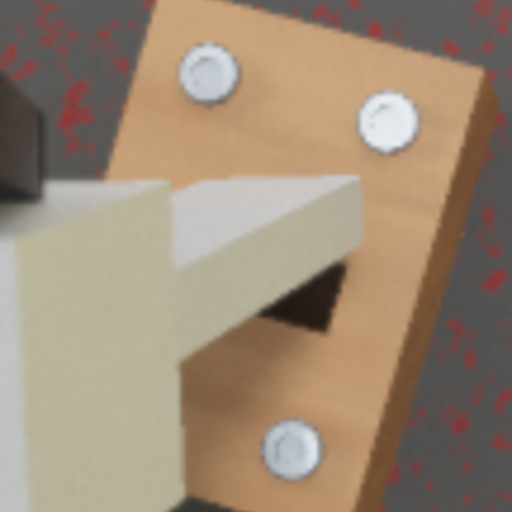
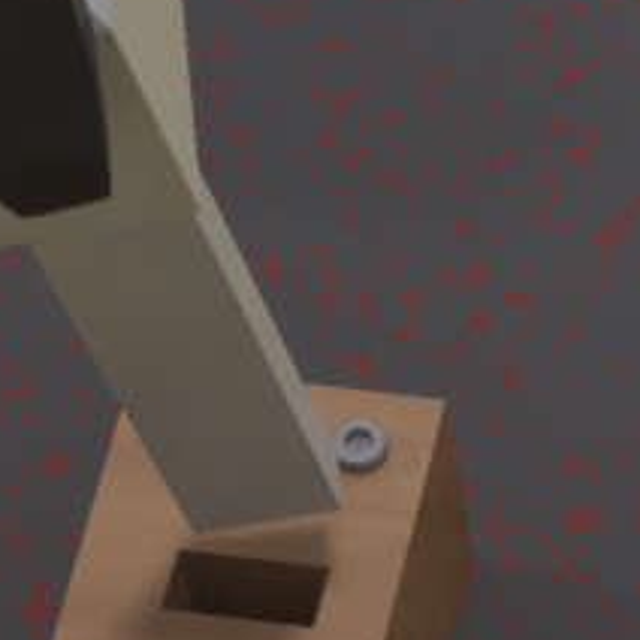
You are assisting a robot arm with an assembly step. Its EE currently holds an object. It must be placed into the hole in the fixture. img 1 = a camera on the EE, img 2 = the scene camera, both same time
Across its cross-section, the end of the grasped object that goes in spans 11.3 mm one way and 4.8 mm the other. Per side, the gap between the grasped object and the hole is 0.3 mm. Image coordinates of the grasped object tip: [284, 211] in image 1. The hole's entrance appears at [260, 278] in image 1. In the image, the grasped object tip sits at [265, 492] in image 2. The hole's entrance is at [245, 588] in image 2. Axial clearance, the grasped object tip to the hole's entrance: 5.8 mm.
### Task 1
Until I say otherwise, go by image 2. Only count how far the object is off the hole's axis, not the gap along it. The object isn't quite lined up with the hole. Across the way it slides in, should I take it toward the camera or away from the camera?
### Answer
toward
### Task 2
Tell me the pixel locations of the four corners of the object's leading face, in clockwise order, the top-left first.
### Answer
[188, 476], [336, 451], [342, 509], [194, 534]
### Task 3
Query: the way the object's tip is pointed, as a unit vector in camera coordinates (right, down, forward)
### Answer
[0.07, 0.40, 0.91]
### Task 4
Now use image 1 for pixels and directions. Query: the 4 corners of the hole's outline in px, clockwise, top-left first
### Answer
[194, 221], [348, 264], [327, 335], [174, 291]
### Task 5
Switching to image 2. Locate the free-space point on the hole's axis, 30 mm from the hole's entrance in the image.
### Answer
[188, 365]
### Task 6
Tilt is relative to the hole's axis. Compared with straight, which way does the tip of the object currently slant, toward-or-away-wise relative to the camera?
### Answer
Away from the camera
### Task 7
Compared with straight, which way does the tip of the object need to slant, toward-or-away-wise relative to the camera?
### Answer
Toward the camera
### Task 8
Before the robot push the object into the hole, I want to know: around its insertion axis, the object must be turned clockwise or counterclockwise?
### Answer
Clockwise
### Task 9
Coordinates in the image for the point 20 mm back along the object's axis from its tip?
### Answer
[209, 386]
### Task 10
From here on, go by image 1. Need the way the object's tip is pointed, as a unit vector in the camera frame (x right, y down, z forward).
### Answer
[0.31, -0.18, 0.93]
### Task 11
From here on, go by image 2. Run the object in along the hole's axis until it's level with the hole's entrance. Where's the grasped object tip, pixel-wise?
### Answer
[275, 534]
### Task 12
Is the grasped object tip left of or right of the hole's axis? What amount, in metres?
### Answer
0.0032 m right
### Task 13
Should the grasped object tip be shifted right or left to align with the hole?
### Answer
left
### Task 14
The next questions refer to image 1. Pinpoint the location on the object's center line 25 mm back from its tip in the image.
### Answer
[200, 253]
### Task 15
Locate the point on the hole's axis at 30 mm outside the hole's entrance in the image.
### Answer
[194, 258]
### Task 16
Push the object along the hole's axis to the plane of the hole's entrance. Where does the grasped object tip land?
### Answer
[294, 216]
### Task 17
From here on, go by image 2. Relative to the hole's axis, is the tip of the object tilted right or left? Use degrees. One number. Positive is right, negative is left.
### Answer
+6
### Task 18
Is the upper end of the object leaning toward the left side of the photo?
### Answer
Yes
